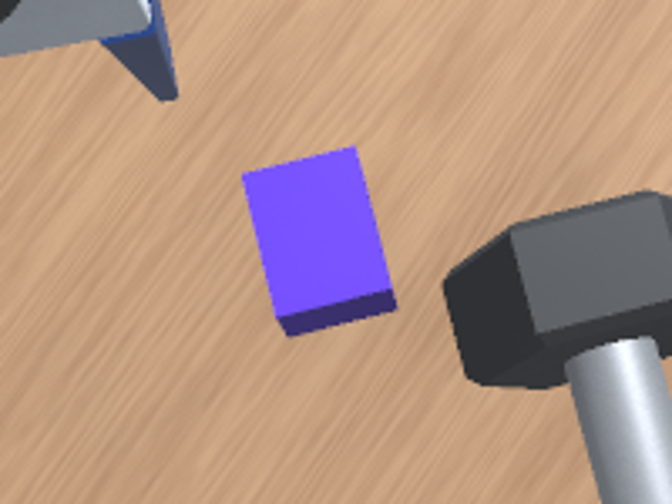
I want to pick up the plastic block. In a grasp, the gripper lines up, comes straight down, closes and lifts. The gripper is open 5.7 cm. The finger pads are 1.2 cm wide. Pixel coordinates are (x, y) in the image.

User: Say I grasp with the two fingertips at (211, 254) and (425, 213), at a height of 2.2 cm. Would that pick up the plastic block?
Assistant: Yes.
